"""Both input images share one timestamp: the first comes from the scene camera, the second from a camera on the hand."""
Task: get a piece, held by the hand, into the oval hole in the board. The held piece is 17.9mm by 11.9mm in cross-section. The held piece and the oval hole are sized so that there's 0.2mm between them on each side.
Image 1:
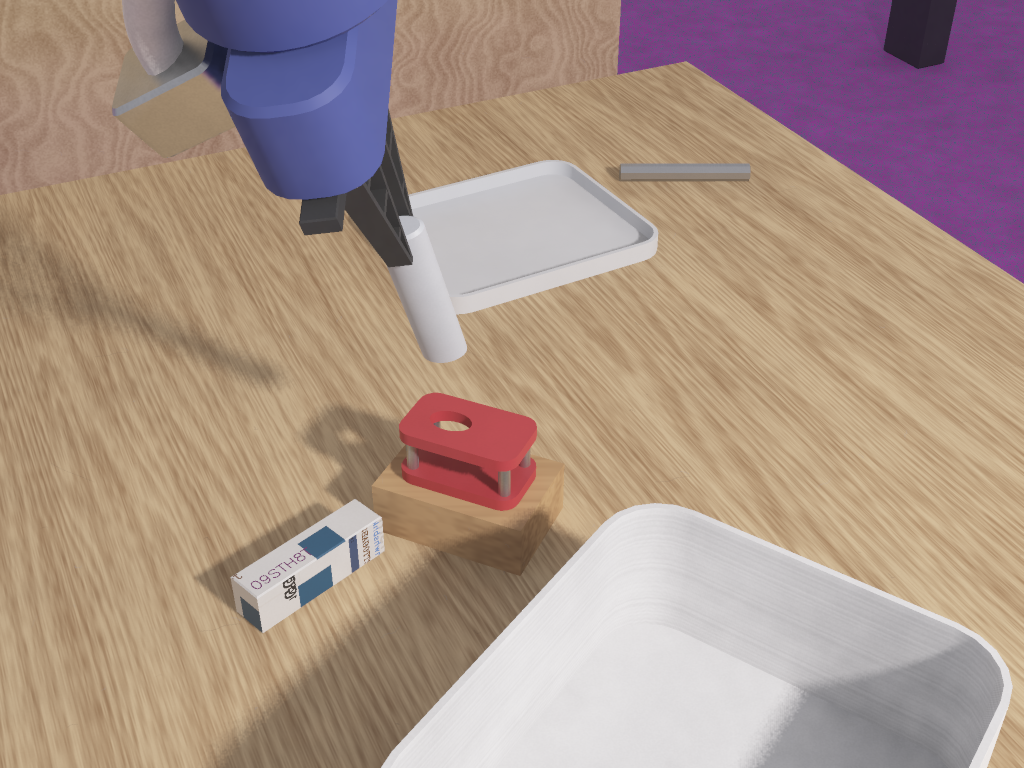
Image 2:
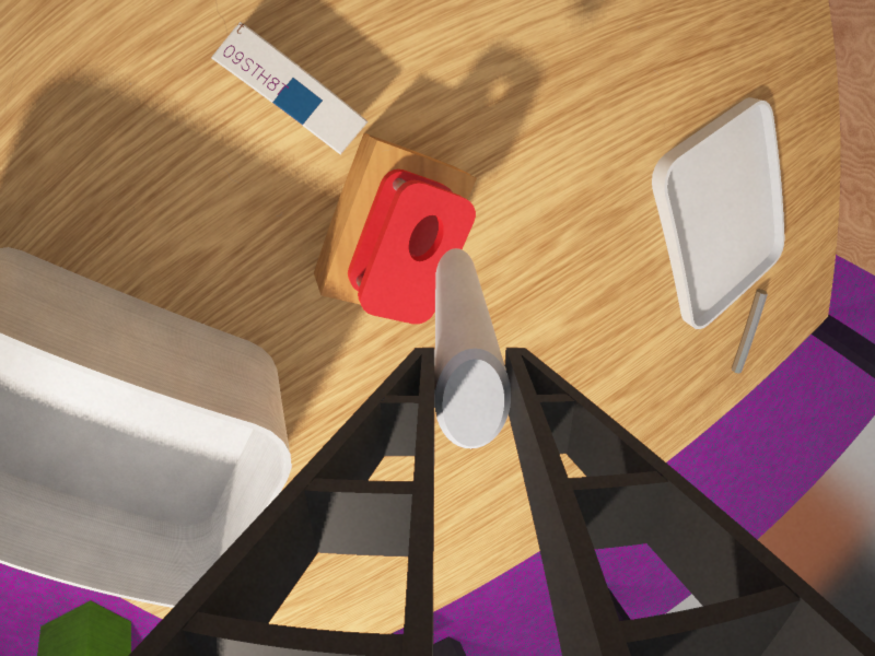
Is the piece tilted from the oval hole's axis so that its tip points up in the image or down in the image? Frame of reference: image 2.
down

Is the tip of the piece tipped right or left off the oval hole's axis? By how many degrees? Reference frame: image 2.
20° right

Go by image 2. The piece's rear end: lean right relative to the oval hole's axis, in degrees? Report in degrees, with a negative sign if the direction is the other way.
-20

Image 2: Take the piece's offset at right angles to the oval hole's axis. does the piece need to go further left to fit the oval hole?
no

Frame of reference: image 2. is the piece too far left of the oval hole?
yes

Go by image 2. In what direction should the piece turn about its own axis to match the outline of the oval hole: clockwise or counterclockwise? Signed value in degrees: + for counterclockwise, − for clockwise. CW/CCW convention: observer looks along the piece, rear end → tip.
-22

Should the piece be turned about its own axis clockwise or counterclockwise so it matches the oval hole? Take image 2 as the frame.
clockwise

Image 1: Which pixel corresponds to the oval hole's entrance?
[450, 420]

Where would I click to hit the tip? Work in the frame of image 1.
[445, 351]

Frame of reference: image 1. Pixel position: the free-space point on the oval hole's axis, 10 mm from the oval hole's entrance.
[450, 401]

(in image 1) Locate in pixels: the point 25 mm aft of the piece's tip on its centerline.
[431, 314]

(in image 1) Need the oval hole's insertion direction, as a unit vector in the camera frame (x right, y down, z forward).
[0.00, 0.81, 0.59]

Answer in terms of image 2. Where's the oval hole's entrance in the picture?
[426, 238]

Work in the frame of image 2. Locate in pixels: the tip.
[455, 277]

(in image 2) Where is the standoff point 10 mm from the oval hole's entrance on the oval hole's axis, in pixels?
[435, 248]

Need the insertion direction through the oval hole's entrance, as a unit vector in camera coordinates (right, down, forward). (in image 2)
[-0.34, -0.48, 0.81]

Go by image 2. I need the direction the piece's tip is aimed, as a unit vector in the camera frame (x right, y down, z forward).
[0.00, -0.36, 0.93]

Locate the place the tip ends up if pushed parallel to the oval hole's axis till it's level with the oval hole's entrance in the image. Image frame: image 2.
[417, 237]

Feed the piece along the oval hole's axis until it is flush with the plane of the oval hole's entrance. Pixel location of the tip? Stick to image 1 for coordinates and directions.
[448, 425]
